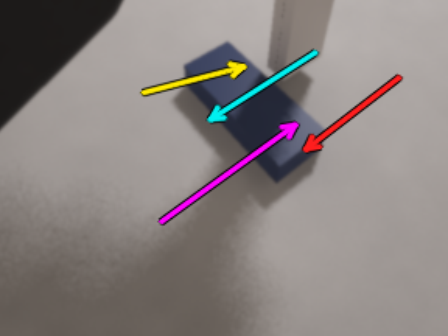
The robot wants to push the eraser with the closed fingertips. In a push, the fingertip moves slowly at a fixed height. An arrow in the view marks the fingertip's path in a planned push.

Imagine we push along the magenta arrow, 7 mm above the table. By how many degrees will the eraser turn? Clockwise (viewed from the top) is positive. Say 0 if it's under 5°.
-45

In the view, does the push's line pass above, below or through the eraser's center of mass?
Below it

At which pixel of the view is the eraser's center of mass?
(249, 105)

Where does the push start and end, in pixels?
From (161, 221) to (295, 124)
